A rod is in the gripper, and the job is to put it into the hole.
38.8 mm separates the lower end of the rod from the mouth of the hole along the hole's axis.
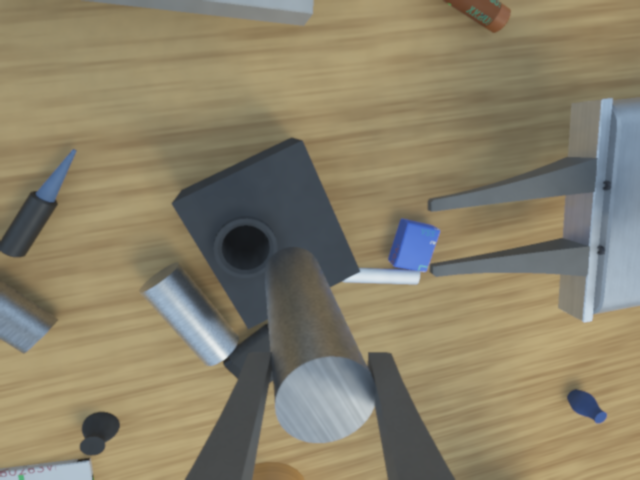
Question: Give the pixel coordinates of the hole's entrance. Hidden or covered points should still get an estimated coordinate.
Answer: (246, 249)
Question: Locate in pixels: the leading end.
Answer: (292, 273)
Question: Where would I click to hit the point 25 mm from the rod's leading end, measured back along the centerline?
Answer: (299, 300)
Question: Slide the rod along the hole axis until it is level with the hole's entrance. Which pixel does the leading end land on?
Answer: (281, 244)
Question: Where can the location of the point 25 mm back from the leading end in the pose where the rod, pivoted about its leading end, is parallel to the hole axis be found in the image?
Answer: (302, 300)
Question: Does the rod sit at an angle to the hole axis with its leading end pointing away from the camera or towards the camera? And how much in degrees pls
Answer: 1° away
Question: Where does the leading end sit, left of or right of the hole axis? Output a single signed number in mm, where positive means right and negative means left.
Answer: +18
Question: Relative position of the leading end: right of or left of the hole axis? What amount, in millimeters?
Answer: 18 mm right
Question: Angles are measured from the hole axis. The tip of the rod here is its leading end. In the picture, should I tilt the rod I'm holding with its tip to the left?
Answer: Yes
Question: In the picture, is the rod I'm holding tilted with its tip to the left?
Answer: No
